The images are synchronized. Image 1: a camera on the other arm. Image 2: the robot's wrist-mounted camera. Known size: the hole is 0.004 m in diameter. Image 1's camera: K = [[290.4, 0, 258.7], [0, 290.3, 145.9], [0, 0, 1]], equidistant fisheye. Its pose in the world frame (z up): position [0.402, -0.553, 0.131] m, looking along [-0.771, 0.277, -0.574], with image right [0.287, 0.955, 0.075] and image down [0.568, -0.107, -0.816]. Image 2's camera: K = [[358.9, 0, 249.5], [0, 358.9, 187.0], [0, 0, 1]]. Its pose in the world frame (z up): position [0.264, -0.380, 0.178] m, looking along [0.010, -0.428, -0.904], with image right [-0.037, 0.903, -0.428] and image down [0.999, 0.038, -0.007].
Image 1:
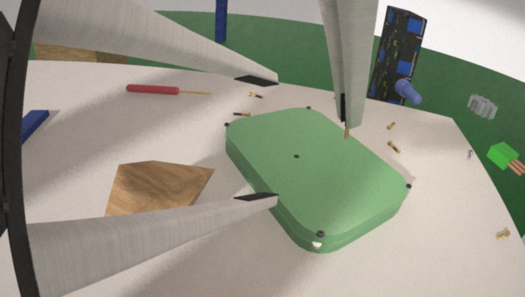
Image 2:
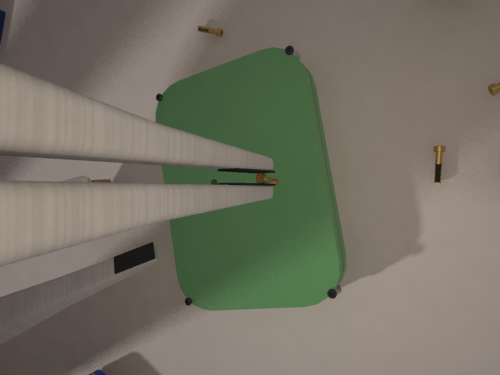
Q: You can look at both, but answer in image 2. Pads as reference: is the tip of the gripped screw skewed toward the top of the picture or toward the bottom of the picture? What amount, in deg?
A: Down, 6°
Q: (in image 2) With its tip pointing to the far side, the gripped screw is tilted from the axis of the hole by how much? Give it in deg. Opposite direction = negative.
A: -4
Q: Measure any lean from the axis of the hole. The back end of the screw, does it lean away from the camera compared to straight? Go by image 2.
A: Yes
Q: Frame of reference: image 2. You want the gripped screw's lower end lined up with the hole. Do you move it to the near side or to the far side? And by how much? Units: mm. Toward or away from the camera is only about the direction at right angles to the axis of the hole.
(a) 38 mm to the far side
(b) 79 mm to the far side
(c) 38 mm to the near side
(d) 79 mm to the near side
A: a
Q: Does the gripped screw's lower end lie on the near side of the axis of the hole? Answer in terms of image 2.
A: Yes
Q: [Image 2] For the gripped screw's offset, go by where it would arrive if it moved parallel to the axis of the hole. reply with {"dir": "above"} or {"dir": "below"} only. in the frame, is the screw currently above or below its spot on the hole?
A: {"dir": "above"}
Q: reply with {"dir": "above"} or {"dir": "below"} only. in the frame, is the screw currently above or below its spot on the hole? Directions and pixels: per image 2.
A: {"dir": "above"}
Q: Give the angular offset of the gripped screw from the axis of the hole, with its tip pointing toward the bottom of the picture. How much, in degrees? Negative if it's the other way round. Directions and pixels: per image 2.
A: 6
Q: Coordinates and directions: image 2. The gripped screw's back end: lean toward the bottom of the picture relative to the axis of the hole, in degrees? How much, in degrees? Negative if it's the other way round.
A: -6
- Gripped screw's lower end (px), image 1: (345,139)
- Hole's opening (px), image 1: (296,156)
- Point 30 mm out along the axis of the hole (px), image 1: (303,117)
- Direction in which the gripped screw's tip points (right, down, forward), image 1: [0.03, 0.86, 0.51]
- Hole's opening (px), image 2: (214,183)
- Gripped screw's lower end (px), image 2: (276,182)
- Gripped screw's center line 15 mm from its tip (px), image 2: (261,178)
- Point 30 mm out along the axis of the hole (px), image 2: (179,181)
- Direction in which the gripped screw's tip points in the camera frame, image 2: [0.49, 0.11, 0.86]
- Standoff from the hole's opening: 9 mm
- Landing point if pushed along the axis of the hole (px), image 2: (282,182)
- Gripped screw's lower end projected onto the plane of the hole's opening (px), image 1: (343,149)
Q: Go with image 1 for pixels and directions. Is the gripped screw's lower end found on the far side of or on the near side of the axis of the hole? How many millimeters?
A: Far side, 23 mm
